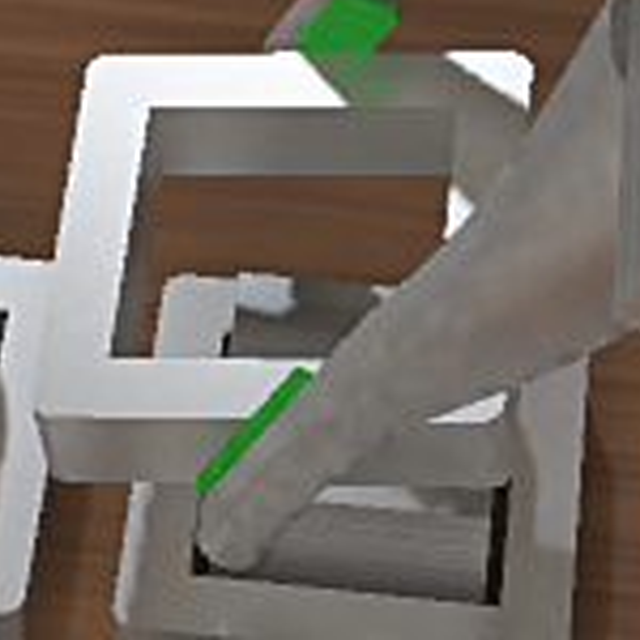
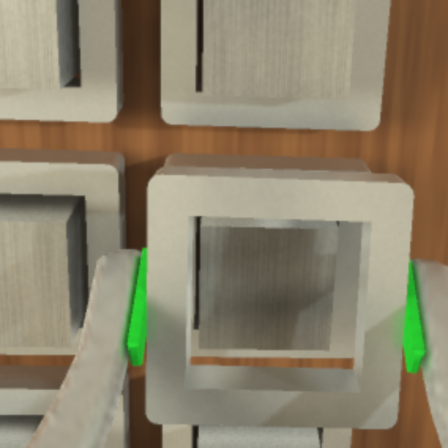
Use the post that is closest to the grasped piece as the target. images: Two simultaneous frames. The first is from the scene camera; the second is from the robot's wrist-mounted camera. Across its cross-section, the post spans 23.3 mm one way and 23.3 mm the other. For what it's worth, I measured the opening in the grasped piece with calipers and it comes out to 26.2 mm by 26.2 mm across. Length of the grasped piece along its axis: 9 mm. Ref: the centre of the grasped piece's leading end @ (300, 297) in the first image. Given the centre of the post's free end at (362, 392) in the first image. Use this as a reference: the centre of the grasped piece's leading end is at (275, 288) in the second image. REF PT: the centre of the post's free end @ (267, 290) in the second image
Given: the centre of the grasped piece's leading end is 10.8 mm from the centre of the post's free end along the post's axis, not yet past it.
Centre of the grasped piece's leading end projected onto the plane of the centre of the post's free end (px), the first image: (297, 380)
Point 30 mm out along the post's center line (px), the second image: (276, 386)
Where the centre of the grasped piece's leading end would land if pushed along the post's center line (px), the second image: (272, 260)
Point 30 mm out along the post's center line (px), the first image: (373, 156)

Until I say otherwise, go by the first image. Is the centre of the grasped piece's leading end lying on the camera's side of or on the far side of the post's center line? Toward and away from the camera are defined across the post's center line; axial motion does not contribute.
Far side

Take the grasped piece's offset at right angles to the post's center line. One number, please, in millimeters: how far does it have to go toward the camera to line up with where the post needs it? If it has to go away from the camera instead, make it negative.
+0.9 mm
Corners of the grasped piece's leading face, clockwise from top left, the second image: (155, 165), (403, 173), (387, 403), (153, 397)

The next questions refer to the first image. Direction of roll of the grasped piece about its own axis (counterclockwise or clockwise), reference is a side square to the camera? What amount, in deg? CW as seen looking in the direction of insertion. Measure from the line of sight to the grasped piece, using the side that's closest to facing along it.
14 deg clockwise
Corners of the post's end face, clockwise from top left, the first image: (240, 272), (509, 299), (490, 518), (209, 489)

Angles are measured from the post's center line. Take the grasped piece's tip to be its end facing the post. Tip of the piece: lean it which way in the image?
Left

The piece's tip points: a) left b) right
b
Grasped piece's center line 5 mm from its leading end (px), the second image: (276, 298)
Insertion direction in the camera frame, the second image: [-0.06, -0.33, 0.94]
